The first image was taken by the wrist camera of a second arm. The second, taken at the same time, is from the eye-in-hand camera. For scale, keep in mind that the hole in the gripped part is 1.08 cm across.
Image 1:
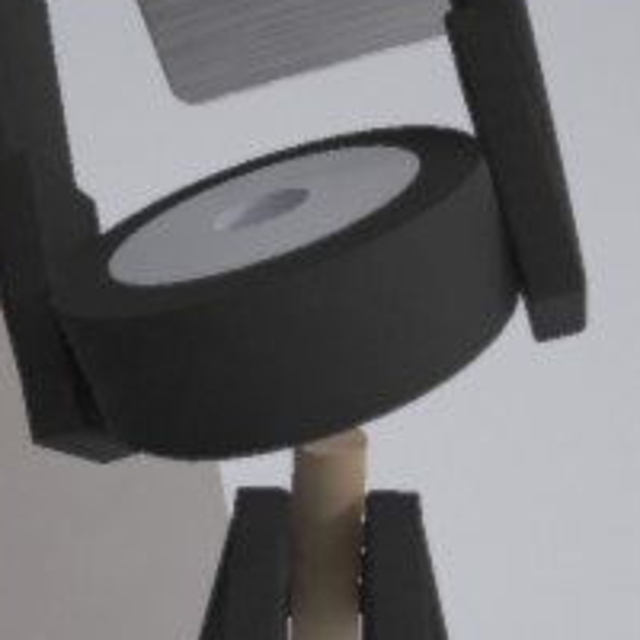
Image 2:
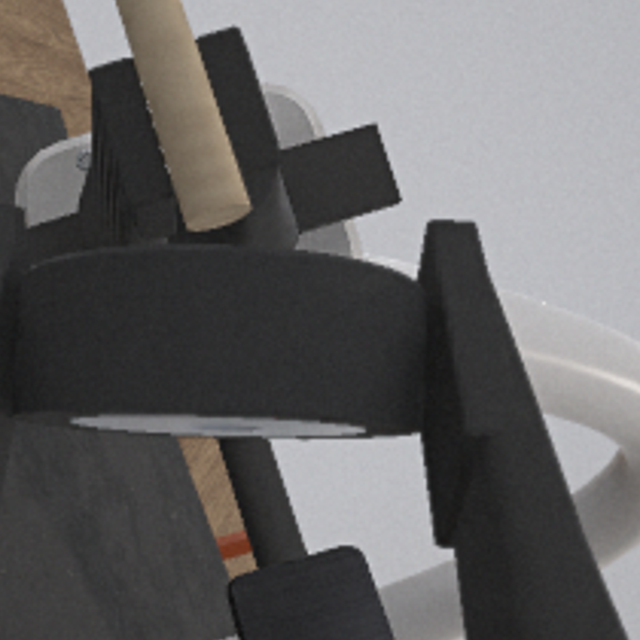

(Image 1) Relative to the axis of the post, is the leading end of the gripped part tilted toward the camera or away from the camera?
away

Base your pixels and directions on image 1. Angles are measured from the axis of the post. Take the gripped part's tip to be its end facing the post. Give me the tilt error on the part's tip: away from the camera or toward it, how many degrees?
Away from the camera, 2°

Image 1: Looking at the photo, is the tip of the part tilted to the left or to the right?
To the right.

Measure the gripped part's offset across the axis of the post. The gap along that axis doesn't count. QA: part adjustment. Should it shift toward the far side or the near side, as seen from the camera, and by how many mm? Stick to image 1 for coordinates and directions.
Near side, 4 mm

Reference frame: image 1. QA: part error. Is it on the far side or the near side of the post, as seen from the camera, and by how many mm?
Far side, 4 mm
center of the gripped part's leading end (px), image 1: x=310, y=343
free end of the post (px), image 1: x=330, y=437
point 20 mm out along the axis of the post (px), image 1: x=335, y=268
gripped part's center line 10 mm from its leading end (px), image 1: x=281, y=264
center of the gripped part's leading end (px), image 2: x=222, y=288
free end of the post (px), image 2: x=219, y=217
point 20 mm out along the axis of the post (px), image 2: x=268, y=368
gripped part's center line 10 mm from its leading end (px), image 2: x=219, y=371
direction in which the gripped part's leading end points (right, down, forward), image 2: [0.03, -0.99, 0.17]
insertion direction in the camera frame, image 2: [-0.31, -0.93, 0.18]
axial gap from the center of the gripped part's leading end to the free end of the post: 10 mm
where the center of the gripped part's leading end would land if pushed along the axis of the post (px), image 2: x=198, y=214
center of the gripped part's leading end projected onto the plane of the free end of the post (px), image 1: x=308, y=420
